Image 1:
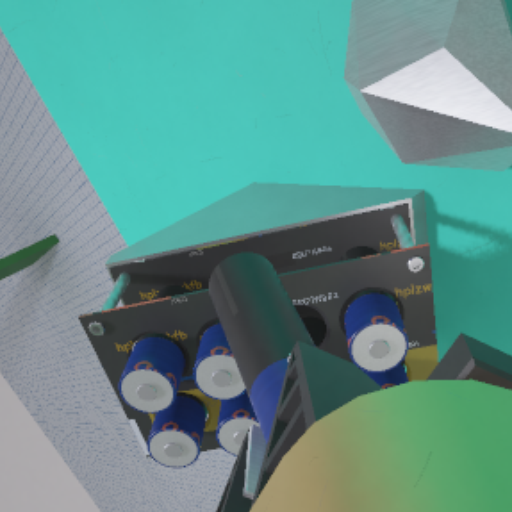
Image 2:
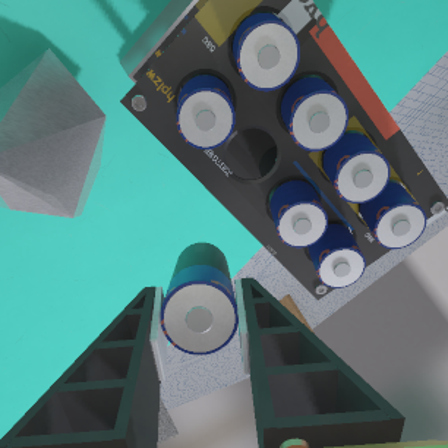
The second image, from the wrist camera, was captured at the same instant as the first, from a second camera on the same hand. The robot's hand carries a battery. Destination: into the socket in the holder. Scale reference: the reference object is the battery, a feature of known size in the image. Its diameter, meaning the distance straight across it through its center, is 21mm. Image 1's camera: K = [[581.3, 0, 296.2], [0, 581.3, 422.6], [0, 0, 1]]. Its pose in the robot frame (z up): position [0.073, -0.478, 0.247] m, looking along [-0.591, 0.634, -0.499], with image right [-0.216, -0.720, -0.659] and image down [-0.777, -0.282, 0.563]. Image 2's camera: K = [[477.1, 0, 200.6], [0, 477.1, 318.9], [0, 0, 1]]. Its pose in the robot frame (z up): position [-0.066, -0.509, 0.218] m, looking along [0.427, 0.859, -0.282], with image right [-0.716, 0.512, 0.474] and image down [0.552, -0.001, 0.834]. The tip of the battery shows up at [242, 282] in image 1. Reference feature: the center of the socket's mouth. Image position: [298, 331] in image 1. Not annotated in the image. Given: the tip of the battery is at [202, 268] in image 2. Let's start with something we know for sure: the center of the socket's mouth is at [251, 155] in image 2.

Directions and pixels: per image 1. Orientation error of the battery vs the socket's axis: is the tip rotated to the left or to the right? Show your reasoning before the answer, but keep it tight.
Tip at [242, 282]
30 mm back along its center line: [270, 343]
If it were straight, that would be at [234, 330]
The difference has a component of 35.6 px to the right
At about 3.76 px/mm, that's 35.6 / 3.76 = 9.5 mm
Its rear end leans asin(9.5 / 30) = 18° that way, so its tip points to the left
Answer: left
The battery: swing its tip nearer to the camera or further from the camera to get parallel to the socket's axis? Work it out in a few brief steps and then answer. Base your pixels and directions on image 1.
Tip at [242, 282]
30 mm back along its center line: [270, 343]
If it were straight, that would be at [234, 330]
The difference has a component of 14.4 px further from the camera
At about 3.3 px/mm, that's 14.4 / 3.3 = 4.4 mm
Its rear end leans asin(4.4 / 30) = 8° that way, so its tip points nearer to the camera
Answer: further
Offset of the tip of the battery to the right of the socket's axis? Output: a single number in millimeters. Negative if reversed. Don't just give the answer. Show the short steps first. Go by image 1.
Tip at [242, 282], socket at [298, 331]
Gap along the axis ≈ 34.9 mm
Pushed straight in, it lands at [249, 241]
Its miss has a component of 54.0 px to the left
Scale that way ≈ 2.71 px/mm
Offset = 54.0 / 2.71 = 19.9 mm
Answer: -19.9
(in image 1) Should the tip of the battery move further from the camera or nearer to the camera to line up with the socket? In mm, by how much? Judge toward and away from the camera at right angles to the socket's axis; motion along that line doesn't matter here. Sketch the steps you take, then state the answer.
Image 1: tip at [242, 282], socket at [298, 331]
Image 2: tip at [202, 268], socket at [251, 155]
Let g be the gap along the axis, d the offset away from image 1's camera, and s the offset to the right in image 1
s ≈ -20.0 mm
In image 1 it looks -14.8 mm out along the axis: 0.48 g + 0.87 d + 0.08 s = -14.8
In image 2 it looks -30.7 mm across the axis (right is positive): 0.99 d - 0.16 s = -30.7
Solving: g = 34.6 mm, d = -34.2 mm
Answer: further, 34.2 mm
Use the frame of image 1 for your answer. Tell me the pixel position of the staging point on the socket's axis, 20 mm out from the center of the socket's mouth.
[299, 358]
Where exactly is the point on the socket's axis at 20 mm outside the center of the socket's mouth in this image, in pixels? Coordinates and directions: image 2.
[256, 173]
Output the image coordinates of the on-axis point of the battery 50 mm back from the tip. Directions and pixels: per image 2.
[200, 299]
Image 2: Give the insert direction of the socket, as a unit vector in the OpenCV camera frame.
[-0.01, -0.61, 0.79]
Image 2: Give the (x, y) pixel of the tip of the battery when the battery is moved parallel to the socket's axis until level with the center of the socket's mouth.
[201, 228]
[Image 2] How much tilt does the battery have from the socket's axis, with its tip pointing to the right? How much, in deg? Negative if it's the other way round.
-2
